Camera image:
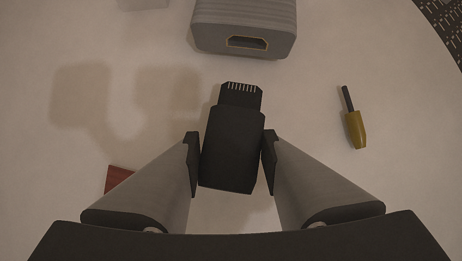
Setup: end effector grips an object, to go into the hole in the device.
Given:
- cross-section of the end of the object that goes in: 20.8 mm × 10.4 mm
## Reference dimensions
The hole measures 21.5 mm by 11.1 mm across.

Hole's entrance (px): (247, 42)
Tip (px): (241, 88)
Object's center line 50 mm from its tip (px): (224, 189)
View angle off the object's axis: 62°
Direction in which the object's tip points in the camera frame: [0.17, -0.94, 0.30]
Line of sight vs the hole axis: 58°
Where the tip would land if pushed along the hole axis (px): (247, 42)
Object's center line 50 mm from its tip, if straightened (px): (229, 189)
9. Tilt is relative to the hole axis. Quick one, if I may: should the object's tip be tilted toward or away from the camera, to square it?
Toward
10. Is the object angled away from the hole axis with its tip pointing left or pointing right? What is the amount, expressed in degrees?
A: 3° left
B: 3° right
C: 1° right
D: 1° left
B
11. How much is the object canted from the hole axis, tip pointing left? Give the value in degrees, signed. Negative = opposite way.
-3
